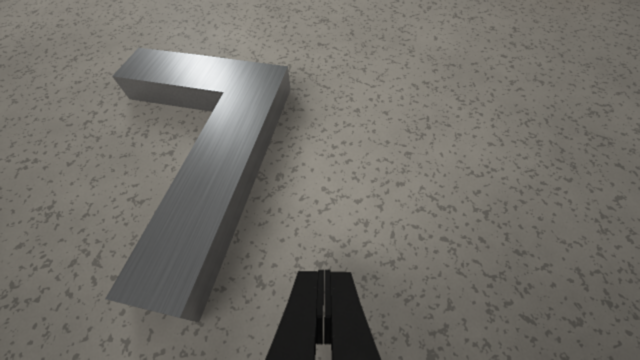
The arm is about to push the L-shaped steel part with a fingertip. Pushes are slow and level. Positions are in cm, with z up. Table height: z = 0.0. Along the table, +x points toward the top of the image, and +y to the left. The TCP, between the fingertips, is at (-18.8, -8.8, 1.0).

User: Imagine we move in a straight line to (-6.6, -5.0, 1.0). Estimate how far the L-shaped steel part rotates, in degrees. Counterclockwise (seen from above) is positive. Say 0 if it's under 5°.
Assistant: 15
